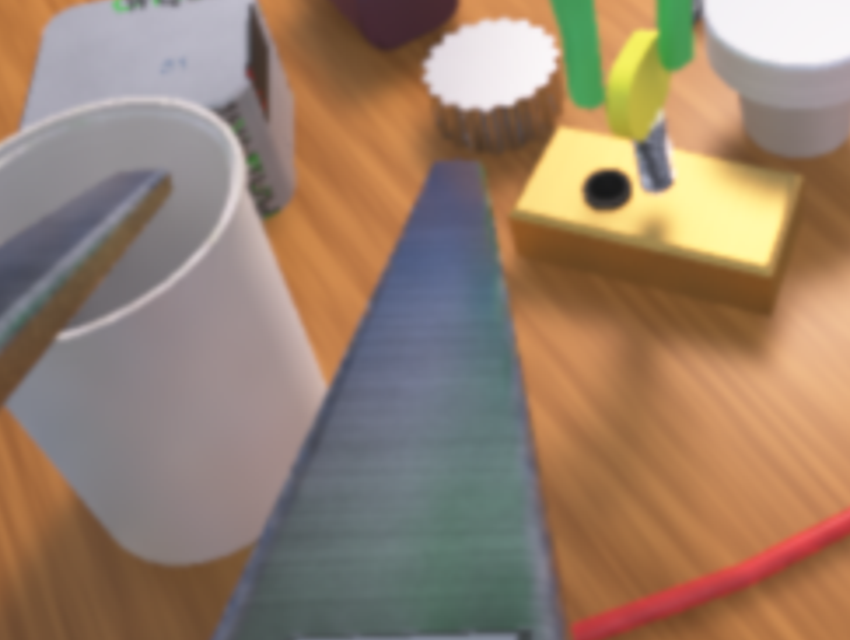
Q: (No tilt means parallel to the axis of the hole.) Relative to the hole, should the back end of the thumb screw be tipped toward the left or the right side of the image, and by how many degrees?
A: Toward the right side, 3 degrees
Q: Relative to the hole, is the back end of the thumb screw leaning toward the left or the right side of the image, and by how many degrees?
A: Toward the left side, 3 degrees
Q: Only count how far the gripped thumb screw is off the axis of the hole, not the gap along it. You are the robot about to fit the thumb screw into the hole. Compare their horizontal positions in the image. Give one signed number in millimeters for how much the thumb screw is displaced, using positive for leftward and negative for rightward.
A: -11.0 mm
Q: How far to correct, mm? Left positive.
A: 11.0 mm
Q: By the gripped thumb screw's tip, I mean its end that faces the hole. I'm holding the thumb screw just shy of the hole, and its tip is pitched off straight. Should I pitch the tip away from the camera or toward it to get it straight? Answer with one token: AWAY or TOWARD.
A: AWAY
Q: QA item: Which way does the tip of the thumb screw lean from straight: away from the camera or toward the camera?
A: The tip leans 6° toward the camera.
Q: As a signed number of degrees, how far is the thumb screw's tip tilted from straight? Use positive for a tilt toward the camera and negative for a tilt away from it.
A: +6°
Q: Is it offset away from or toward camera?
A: Toward
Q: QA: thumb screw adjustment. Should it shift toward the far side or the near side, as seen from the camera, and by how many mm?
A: Far side, 5.6 mm
